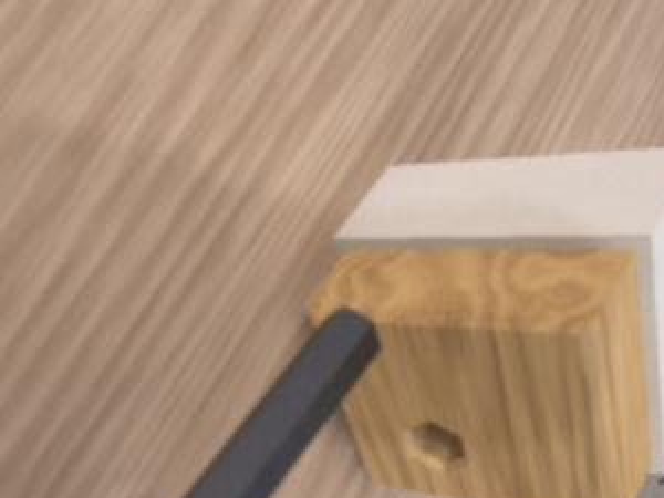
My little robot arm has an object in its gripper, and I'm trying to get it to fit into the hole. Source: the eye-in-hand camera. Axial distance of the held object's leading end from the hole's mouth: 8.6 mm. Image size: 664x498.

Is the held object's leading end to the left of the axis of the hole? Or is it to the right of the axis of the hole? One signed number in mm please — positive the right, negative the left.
-19.9

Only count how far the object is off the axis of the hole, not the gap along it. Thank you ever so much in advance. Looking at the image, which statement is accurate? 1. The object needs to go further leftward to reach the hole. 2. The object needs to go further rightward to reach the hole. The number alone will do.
2

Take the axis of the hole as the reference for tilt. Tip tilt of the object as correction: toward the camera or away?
As correction, the tip should be tilted 2° away from the camera.

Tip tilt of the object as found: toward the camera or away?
As found, the tip is tilted 2° toward the camera.
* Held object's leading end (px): (356, 329)

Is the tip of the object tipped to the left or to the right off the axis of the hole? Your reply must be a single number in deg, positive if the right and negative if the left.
2
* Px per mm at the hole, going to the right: 6.1
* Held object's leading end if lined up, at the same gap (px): (412, 483)
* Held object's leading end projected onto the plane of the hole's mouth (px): (384, 290)
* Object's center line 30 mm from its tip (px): (237, 482)

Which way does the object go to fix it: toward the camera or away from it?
Away from the camera, 24.4 mm.

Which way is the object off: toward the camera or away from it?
Toward the camera, 24.4 mm.
